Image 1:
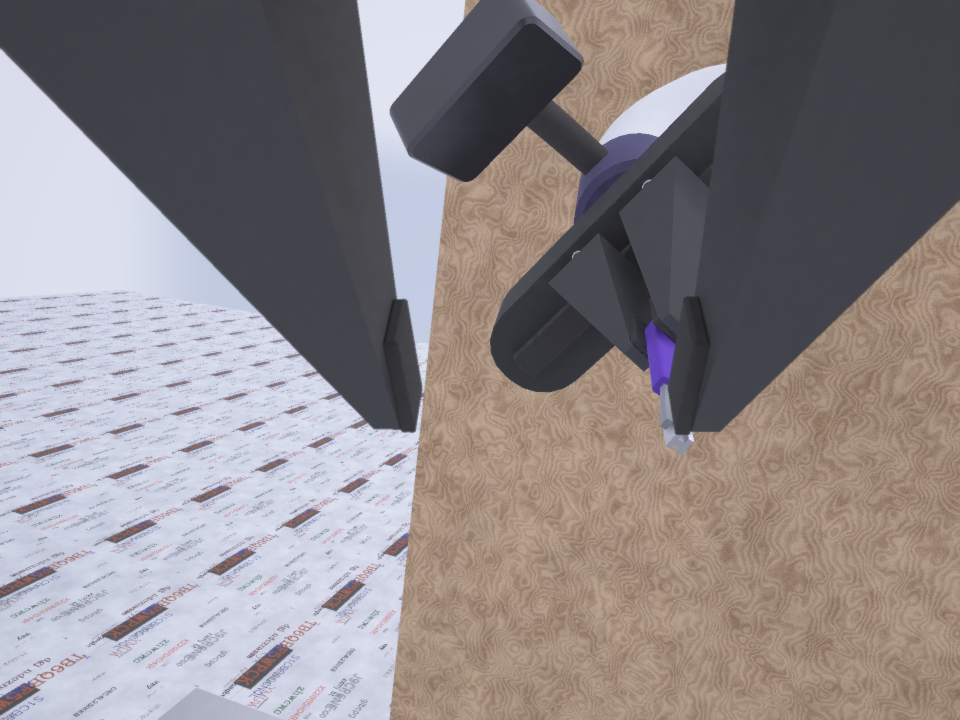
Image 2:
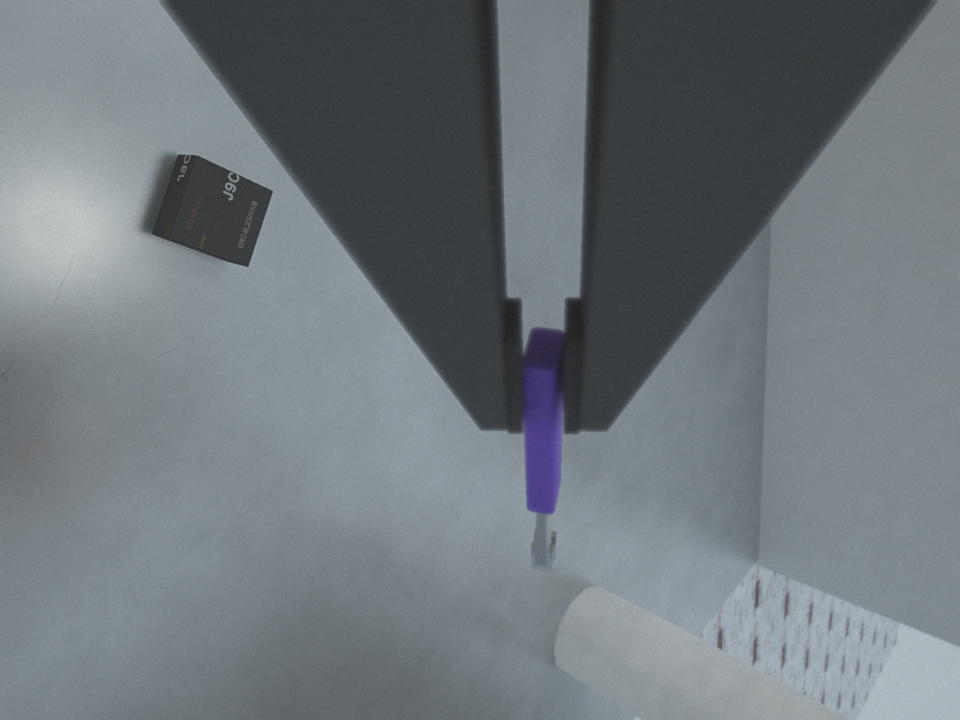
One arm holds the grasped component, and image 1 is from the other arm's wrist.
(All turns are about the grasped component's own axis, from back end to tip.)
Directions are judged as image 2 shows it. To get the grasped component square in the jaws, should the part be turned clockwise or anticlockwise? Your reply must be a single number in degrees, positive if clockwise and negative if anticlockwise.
-10

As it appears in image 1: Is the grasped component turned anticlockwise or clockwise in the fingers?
Anticlockwise

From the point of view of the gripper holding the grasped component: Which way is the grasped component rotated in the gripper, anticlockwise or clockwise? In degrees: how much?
Clockwise, 10°
